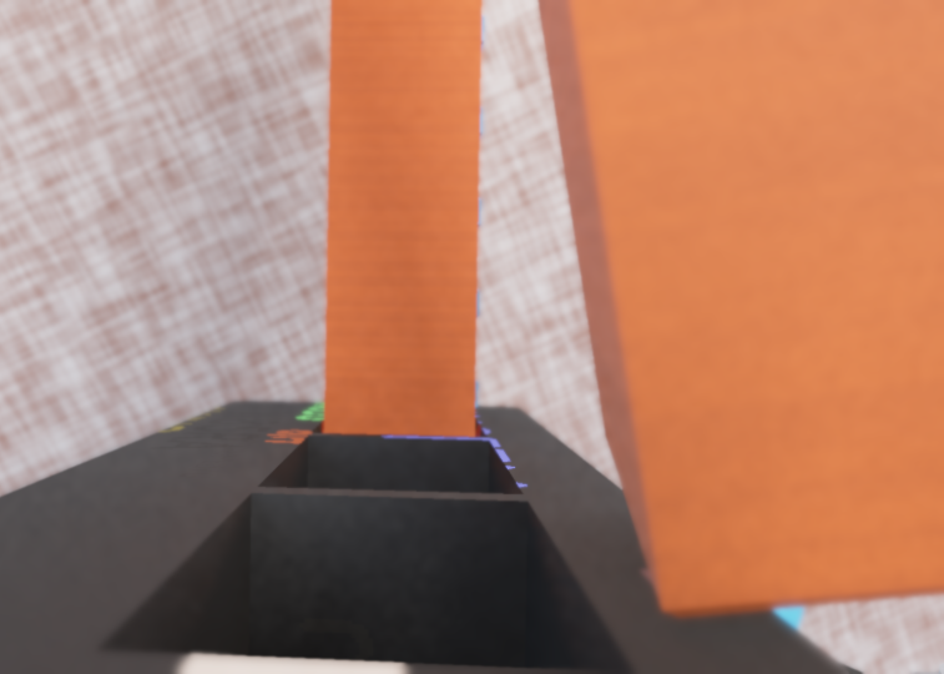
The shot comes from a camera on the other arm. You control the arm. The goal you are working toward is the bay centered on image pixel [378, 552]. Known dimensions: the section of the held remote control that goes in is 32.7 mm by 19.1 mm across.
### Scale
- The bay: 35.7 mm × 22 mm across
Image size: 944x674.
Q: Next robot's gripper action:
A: Tilt the held remote control's back end 9° right and 8° farther from the camera, pivoting on its leading end. Twist it 7° counterclockwise, as seen from its back end. Move the held remote control 24 mm left and 8 mm closer to the camera. Then push it straight in.
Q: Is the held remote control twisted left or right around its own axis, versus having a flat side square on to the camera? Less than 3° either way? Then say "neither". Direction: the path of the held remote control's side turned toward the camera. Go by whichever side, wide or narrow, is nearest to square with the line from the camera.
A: Right
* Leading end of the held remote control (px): [786, 493]
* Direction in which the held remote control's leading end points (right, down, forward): [0.18, 0.98, 0.11]
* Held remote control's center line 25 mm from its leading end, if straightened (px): [795, 86]
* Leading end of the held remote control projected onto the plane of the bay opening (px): [785, 553]
